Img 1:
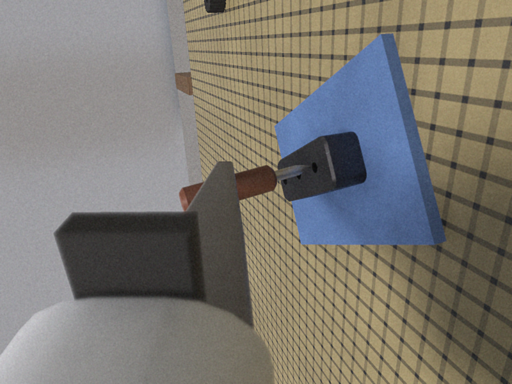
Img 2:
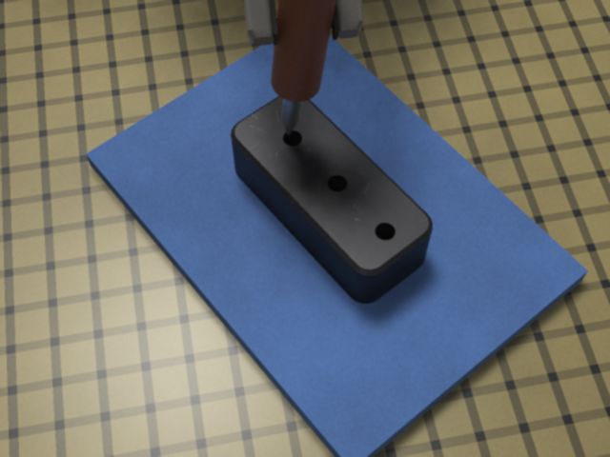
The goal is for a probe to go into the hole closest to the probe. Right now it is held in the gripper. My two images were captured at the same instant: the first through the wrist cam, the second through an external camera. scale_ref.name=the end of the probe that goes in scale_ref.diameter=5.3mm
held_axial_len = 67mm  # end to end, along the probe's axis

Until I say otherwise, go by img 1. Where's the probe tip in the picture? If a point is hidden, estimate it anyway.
[311, 166]
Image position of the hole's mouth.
[314, 167]
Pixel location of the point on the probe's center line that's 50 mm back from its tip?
[217, 192]
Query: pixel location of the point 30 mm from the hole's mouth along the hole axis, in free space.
[260, 177]
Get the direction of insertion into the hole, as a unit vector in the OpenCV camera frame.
[0.93, -0.18, 0.33]
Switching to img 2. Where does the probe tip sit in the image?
[288, 134]
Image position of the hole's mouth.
[292, 138]
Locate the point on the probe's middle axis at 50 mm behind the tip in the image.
[306, 9]
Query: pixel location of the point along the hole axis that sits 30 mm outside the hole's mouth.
[291, 70]
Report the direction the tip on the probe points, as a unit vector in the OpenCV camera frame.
[-0.10, 0.50, 0.86]
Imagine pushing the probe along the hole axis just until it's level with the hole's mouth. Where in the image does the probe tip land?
[288, 138]
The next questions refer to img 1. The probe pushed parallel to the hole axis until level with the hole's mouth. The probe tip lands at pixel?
[314, 165]
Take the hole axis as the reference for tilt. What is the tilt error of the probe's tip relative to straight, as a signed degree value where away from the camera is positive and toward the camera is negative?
-3°
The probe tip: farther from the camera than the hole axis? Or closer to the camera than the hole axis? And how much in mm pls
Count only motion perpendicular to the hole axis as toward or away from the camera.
Closer, 0.5 mm
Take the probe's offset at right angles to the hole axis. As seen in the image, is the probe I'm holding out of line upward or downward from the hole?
upward
